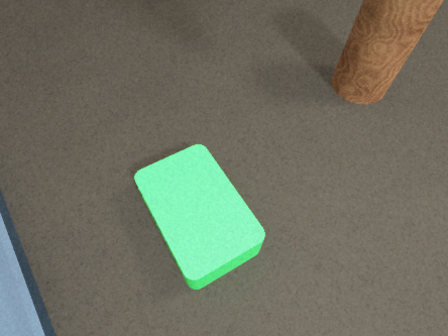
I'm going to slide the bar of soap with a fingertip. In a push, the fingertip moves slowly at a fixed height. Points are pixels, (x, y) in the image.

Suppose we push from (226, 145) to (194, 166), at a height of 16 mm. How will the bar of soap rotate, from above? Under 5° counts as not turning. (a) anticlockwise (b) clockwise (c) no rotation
a
